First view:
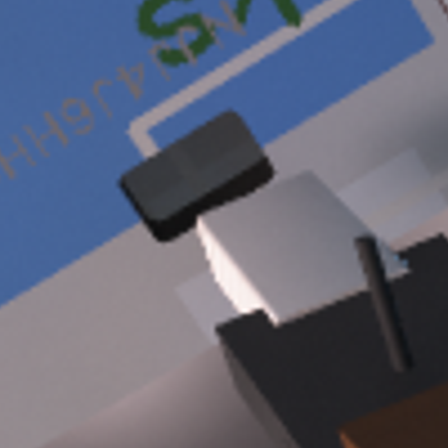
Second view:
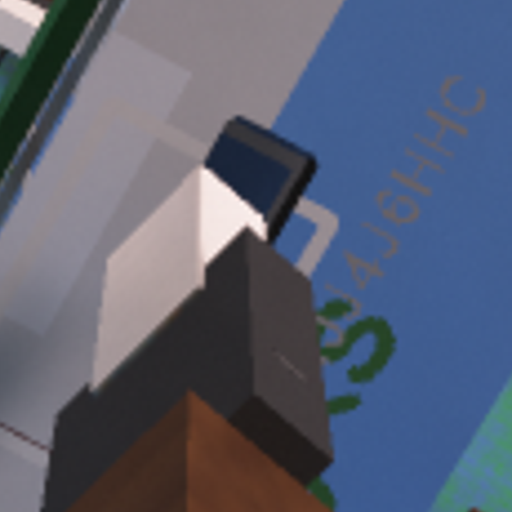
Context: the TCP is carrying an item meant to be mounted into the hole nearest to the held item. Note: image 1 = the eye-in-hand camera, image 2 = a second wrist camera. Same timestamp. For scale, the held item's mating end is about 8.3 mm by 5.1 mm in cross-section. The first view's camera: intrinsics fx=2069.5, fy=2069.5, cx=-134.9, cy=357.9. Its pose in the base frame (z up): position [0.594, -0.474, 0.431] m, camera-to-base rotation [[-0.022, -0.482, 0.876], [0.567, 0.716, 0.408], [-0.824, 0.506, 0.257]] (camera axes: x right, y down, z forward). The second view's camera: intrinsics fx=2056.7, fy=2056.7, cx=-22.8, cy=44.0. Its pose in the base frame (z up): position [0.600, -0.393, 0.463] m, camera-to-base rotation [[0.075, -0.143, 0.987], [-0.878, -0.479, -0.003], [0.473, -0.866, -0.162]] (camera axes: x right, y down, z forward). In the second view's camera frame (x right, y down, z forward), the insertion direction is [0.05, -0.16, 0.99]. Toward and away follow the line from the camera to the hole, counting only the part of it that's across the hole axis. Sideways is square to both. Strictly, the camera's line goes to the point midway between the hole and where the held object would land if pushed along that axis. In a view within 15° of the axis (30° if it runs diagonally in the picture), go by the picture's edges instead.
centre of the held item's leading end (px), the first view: (263, 225)
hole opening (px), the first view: (196, 177)
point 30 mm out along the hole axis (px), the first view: (275, 382)
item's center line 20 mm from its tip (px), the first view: (362, 340)
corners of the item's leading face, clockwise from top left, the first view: (196, 216), (308, 170), (329, 233), (218, 279)
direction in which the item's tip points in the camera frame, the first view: [-0.11, -0.39, 0.91]
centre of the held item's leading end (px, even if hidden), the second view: (184, 239)
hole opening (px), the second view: (239, 202)
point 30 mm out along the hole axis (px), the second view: (289, 351)
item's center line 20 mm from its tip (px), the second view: (180, 385)
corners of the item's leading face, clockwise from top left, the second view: (200, 165), (262, 219), (170, 311), (108, 258)
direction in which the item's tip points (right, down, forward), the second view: [0.11, -0.27, 0.96]
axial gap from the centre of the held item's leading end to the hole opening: 6.0 mm
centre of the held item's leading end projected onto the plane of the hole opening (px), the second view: (179, 214)
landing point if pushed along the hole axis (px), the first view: (248, 190)

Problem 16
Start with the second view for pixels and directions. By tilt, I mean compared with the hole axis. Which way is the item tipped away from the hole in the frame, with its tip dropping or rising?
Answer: rising

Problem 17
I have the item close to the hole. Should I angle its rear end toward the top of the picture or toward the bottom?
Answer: Top

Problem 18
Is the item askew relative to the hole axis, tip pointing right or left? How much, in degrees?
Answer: 3.5 deg right

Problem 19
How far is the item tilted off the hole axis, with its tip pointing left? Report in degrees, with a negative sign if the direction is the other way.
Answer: -3.5

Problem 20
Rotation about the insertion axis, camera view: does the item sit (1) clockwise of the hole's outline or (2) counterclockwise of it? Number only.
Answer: 1

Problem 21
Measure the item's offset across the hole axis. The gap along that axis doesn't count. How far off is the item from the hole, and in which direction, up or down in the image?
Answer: 0.8 mm down

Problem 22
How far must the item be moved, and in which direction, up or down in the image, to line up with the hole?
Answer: 0.8 mm up

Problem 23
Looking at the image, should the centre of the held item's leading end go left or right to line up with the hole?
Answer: right
